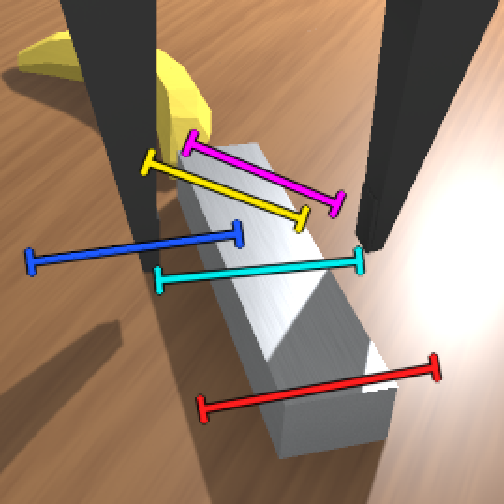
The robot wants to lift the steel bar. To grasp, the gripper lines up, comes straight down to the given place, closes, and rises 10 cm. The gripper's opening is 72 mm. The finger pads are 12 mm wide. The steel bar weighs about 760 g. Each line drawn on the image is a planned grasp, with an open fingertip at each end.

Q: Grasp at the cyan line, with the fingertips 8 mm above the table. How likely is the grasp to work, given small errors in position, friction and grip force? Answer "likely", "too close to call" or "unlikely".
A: likely
